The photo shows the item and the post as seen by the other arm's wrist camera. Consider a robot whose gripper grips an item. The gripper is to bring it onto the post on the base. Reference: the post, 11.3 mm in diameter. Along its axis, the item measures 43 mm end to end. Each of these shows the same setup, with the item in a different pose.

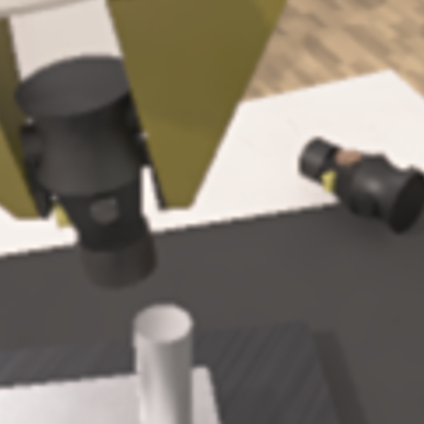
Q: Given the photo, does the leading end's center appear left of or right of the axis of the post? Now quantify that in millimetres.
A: left, 7.6 mm
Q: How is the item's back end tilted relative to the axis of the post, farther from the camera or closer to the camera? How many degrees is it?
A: farther, 1.2°
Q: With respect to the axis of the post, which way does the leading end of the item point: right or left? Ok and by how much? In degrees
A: right, 7.9°

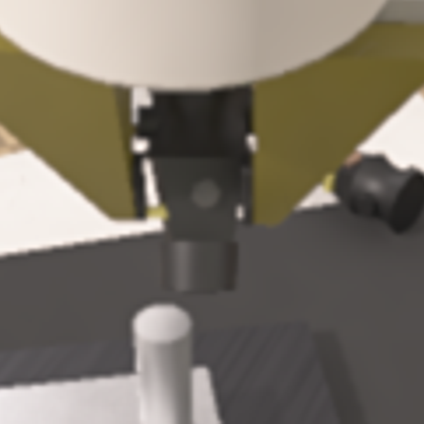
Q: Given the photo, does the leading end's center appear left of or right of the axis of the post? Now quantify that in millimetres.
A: right, 7.5 mm
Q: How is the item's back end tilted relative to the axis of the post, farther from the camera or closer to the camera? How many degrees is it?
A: farther, 34.8°
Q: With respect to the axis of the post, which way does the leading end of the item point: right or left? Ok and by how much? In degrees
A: left, 2.3°

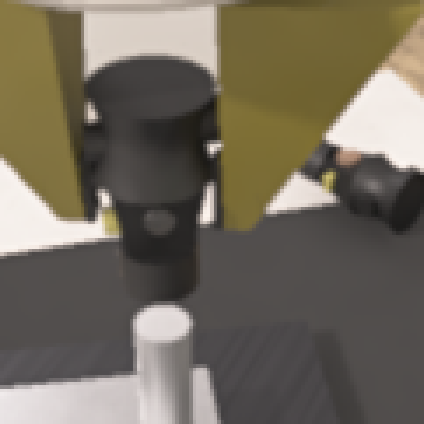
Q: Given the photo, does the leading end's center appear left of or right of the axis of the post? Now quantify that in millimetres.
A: 0.0 mm
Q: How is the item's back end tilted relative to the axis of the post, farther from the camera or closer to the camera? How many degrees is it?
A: 0.0°
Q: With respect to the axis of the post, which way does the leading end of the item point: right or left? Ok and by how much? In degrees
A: 0.0°

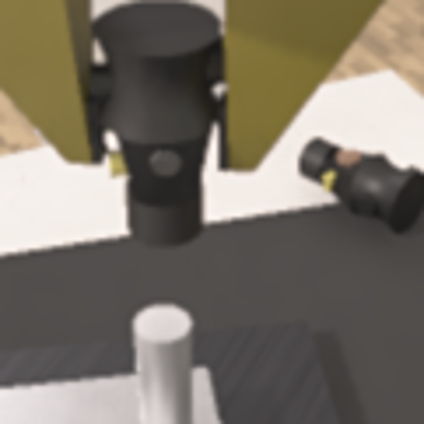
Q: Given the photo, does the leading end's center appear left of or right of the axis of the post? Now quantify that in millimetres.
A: right, 1.7 mm
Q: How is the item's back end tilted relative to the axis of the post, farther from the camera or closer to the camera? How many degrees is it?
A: 0.0°
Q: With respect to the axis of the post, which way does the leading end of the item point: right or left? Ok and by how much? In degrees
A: 0.0°

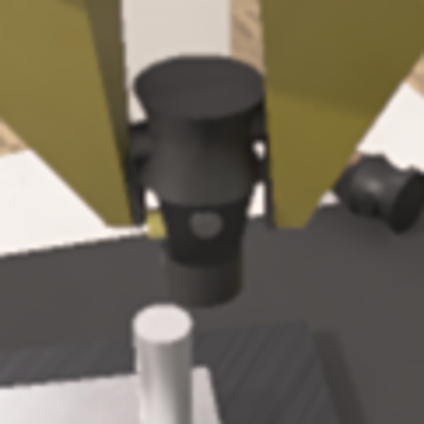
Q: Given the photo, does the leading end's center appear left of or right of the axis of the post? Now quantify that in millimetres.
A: right, 8.3 mm
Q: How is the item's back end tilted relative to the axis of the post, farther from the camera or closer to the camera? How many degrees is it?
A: farther, 0.7°
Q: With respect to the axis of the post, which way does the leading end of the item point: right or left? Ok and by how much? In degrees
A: left, 0.2°

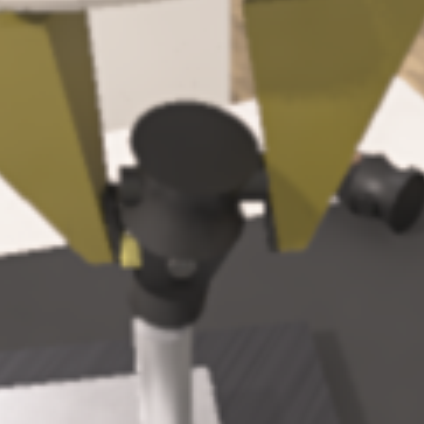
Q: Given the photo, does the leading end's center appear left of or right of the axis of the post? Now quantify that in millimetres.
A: right, 1.0 mm
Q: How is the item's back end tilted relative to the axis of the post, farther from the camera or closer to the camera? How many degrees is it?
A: closer, 12.8°
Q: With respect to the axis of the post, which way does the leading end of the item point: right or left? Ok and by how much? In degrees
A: left, 8.4°

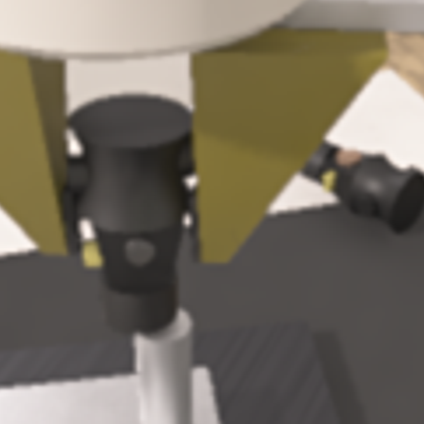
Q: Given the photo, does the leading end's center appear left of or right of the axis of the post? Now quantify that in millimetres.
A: left, 4.3 mm
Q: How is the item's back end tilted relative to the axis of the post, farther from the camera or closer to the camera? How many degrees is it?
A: farther, 5.0°
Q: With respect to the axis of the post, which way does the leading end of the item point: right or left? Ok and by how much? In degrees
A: left, 0.8°

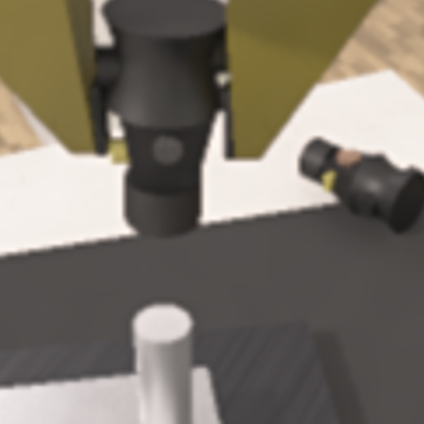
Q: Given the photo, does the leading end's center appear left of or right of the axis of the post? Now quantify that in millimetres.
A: right, 1.2 mm
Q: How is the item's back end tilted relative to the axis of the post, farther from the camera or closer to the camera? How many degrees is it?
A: farther, 3.0°
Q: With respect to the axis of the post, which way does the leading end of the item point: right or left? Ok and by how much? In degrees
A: left, 3.0°
